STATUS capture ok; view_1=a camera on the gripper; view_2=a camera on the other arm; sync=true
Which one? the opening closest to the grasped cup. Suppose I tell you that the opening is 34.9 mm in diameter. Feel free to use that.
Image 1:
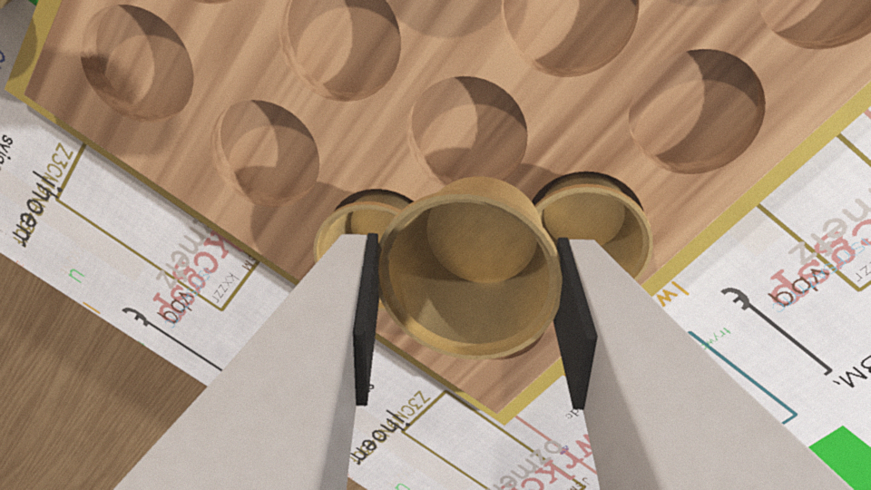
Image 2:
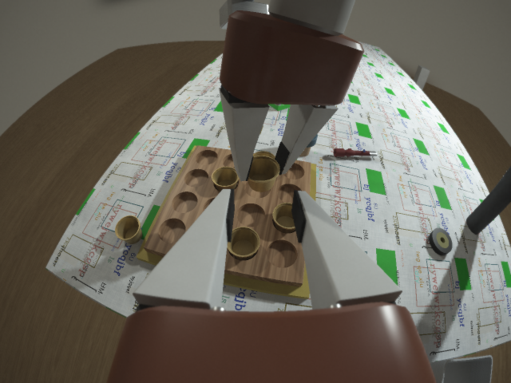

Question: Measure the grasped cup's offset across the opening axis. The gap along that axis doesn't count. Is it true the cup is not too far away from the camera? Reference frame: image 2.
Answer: No
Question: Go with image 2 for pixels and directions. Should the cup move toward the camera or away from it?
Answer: toward
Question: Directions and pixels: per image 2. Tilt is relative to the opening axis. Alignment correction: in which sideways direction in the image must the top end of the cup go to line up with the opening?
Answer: Right
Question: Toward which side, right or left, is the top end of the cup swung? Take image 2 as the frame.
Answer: left
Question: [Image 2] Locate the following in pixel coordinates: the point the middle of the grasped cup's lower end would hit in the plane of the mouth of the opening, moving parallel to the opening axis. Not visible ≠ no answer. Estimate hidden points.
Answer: (258, 212)
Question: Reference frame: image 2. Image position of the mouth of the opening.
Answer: (251, 214)
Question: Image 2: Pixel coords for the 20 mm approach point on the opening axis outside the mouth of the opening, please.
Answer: (251, 205)
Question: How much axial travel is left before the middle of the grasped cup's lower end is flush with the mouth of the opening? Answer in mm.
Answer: 55.2 mm
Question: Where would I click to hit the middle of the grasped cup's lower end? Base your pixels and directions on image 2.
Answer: (261, 182)
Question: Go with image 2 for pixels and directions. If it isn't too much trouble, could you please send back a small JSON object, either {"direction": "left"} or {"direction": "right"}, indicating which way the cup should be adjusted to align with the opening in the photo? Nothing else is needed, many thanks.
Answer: {"direction": "left"}
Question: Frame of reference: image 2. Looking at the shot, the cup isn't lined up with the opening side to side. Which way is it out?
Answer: Right
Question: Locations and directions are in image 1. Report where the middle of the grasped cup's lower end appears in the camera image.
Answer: (482, 232)
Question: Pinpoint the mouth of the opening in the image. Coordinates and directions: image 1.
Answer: (466, 136)
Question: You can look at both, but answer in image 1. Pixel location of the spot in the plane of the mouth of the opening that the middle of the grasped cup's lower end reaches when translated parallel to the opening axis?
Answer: (501, 141)
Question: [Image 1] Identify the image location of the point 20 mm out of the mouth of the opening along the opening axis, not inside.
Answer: (457, 163)
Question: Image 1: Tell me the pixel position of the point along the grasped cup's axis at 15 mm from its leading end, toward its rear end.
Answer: (471, 265)
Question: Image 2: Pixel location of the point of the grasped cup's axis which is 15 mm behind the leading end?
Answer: (261, 172)
